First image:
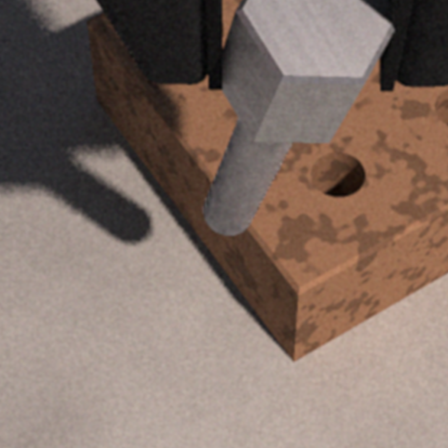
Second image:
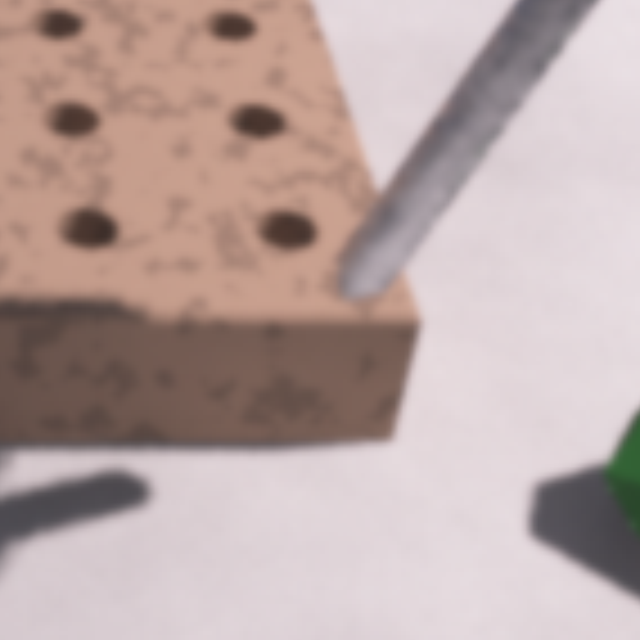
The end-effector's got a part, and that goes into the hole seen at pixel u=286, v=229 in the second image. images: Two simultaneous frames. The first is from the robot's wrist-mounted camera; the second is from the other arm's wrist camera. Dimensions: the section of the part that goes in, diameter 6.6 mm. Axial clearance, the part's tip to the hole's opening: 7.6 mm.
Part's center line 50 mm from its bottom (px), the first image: [286, 85]
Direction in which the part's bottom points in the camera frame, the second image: [-0.36, 0.72, 0.60]
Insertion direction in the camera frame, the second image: [-0.04, 0.79, 0.61]
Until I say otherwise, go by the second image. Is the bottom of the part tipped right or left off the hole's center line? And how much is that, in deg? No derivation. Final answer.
Left, 18.8 deg
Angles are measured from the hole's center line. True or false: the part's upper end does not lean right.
false
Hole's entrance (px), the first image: [338, 174]
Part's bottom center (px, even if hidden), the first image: [224, 219]
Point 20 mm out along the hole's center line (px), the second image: [311, 93]
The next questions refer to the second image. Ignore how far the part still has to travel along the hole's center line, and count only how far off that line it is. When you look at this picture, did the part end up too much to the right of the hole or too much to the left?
right
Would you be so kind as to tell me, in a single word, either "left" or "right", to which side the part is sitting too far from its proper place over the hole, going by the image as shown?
right
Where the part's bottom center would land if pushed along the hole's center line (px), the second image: [335, 346]
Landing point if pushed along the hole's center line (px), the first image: [224, 250]
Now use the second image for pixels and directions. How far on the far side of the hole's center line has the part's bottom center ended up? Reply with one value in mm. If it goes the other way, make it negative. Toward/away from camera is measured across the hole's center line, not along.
-19
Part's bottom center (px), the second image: [346, 294]
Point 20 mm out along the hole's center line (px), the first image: [347, 85]
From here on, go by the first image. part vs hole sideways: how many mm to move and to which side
15 mm, right
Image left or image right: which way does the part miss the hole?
Image left
